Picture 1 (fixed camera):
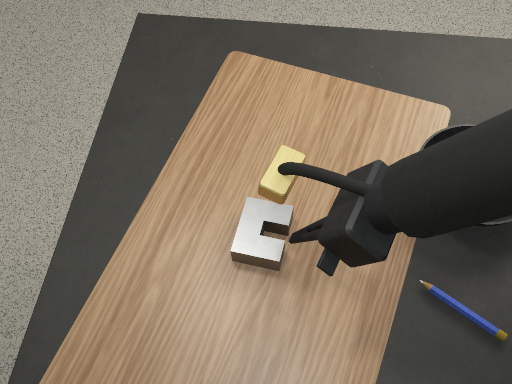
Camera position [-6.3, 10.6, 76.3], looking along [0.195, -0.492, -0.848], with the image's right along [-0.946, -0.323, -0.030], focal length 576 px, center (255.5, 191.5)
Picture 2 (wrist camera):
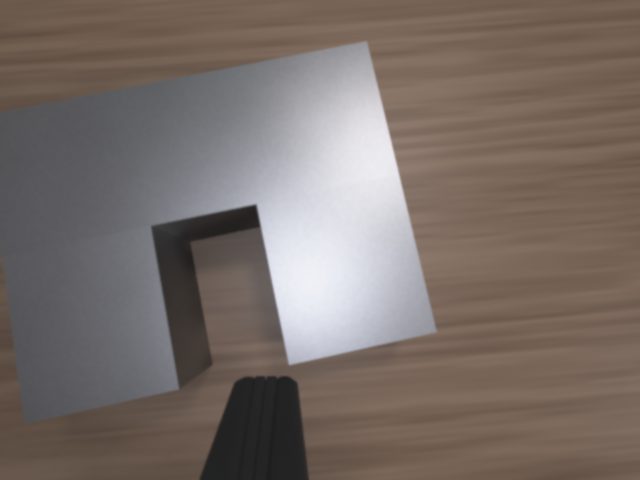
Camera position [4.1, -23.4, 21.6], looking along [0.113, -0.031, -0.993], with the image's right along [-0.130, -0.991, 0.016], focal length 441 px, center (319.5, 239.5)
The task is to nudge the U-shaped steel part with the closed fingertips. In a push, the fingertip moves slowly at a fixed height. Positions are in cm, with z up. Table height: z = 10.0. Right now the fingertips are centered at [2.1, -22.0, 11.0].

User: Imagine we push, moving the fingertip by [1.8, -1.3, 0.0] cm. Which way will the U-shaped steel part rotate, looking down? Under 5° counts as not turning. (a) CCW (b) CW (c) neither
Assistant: a
